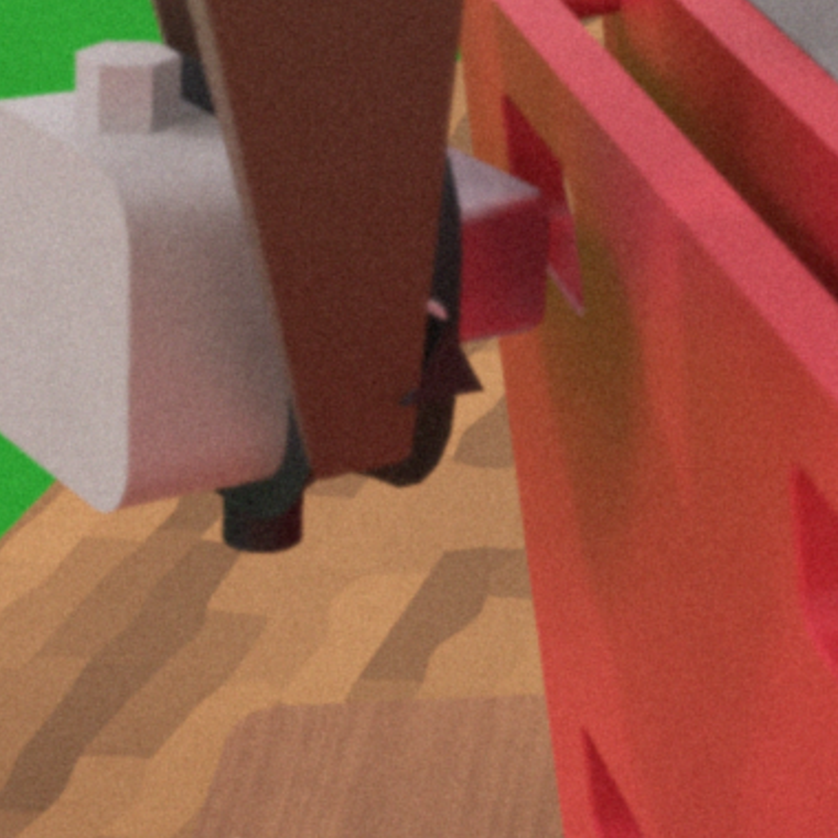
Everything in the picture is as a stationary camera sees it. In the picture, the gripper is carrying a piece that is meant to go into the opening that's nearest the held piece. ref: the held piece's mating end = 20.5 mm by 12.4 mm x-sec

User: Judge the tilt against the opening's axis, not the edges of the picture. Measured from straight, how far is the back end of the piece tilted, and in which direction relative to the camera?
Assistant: 21°, toward the camera

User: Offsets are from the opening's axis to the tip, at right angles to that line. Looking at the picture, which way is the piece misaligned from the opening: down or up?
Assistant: Down

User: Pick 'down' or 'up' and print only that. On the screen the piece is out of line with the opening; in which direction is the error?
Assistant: down

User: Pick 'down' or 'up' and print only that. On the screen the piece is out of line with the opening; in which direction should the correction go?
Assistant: up

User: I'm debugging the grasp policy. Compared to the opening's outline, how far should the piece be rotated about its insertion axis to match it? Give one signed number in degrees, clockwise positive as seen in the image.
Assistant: 2°

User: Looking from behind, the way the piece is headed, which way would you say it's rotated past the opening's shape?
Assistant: Counterclockwise.

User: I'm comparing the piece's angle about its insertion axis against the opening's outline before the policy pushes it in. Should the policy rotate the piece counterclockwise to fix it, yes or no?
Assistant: No.

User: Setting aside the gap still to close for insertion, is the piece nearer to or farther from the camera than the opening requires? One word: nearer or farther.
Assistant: nearer

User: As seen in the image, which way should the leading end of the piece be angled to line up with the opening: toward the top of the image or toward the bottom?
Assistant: top

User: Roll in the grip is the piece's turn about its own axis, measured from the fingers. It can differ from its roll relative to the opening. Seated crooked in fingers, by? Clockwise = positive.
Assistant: -16°
